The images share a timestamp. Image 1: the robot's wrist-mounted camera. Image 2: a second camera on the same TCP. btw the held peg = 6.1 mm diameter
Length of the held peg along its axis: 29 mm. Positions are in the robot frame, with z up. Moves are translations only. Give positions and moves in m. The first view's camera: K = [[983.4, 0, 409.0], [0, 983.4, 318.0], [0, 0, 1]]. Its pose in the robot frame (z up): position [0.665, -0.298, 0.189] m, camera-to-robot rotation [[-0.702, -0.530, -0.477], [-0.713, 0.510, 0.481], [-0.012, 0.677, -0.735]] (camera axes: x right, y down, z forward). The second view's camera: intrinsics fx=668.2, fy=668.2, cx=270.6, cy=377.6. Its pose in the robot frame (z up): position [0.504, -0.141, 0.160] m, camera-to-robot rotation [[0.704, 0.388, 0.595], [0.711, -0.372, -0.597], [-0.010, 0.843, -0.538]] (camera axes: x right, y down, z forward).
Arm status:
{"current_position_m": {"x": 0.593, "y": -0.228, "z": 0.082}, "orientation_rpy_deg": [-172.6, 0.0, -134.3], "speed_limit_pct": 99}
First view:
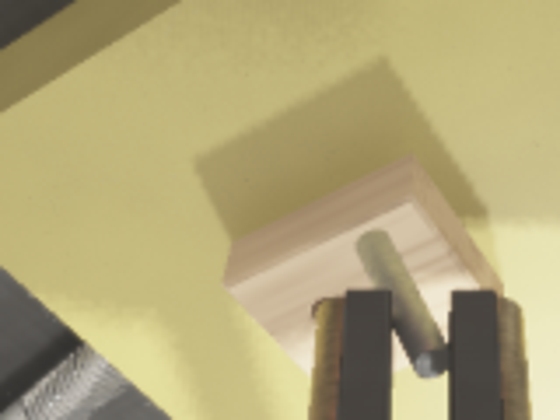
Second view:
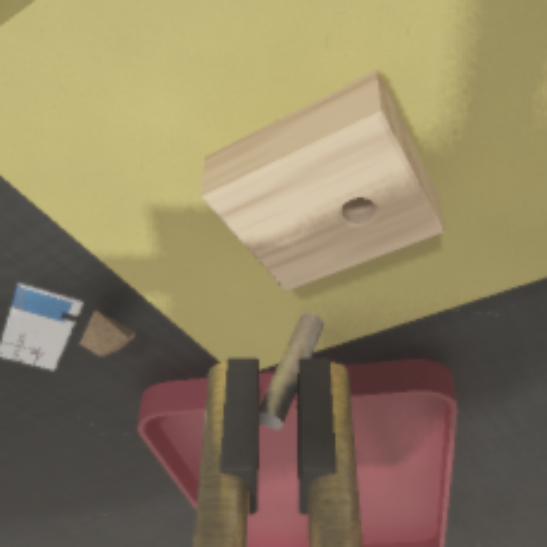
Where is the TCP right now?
{"x": 0.593, "y": -0.228, "z": 0.082}
